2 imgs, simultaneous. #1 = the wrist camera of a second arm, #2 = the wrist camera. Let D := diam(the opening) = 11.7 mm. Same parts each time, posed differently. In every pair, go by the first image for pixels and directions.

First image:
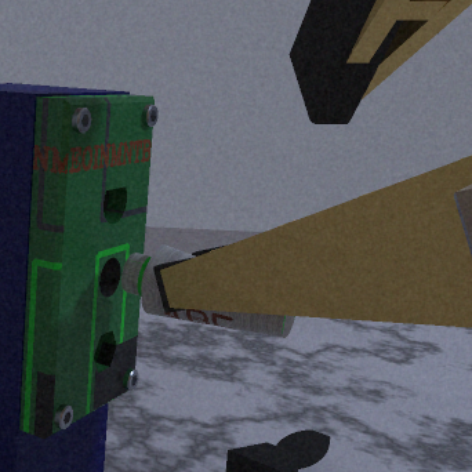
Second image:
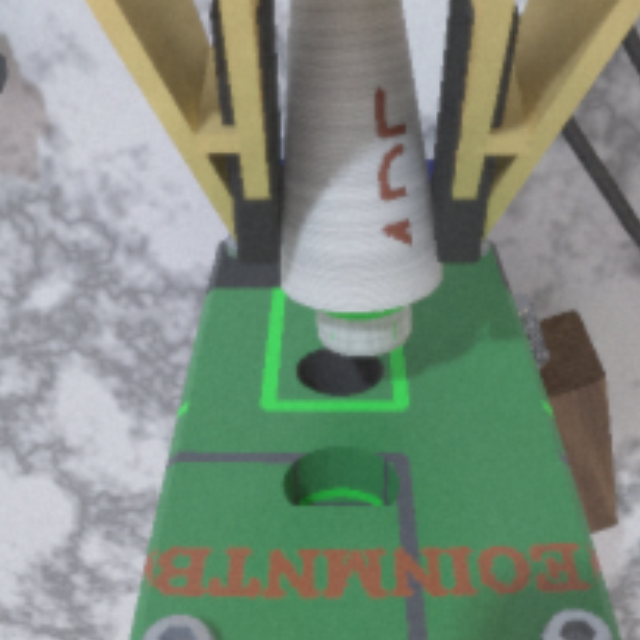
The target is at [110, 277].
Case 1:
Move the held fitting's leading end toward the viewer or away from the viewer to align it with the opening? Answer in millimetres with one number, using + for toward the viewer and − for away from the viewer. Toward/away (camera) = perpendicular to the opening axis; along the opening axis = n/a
-4
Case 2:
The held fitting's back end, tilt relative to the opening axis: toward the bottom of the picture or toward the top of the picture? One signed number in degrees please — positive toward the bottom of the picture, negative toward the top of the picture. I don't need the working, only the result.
2

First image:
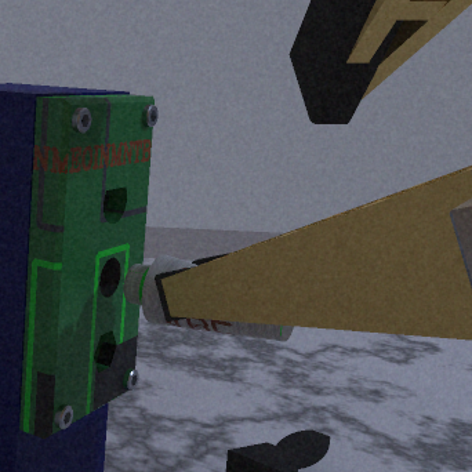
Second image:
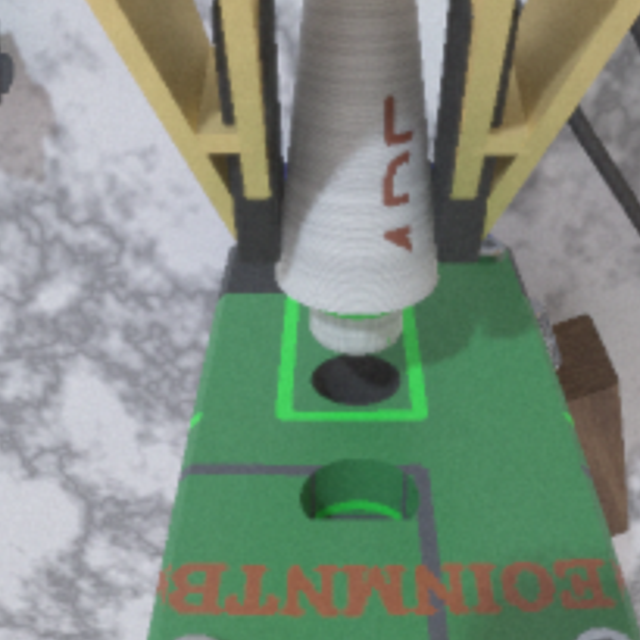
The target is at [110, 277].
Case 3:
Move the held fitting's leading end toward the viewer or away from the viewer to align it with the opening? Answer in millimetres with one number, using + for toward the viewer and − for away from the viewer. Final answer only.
0
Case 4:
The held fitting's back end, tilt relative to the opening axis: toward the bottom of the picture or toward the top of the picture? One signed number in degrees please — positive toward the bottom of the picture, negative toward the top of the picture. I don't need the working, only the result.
0

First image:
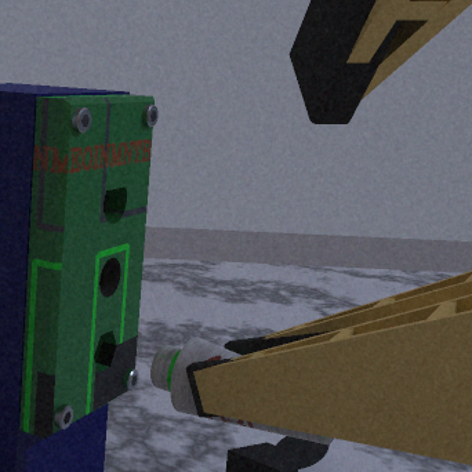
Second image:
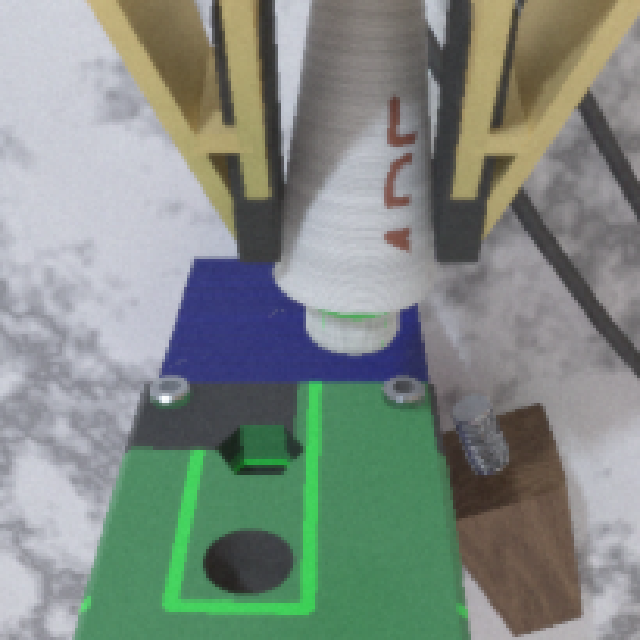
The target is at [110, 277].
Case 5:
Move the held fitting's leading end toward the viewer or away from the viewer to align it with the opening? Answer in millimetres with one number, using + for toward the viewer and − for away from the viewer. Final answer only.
-7
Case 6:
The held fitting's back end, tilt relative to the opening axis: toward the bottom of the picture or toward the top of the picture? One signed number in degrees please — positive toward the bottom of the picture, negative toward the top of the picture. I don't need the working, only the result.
1
